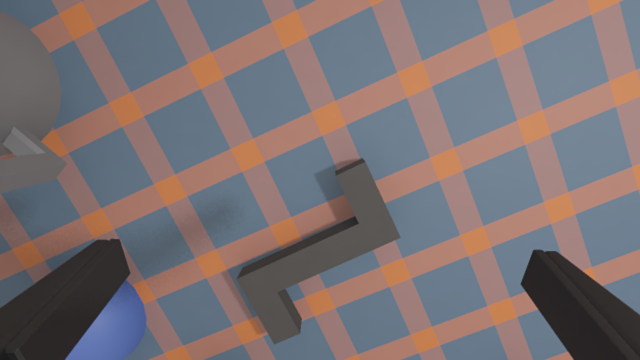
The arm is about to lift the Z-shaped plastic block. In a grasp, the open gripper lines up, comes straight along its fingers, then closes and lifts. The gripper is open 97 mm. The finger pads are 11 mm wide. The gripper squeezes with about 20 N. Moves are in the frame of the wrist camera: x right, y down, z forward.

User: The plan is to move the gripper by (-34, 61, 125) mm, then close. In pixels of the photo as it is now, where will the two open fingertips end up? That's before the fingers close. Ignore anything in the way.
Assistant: (189, 308) and (345, 312)

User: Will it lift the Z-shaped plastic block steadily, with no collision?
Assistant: Yes
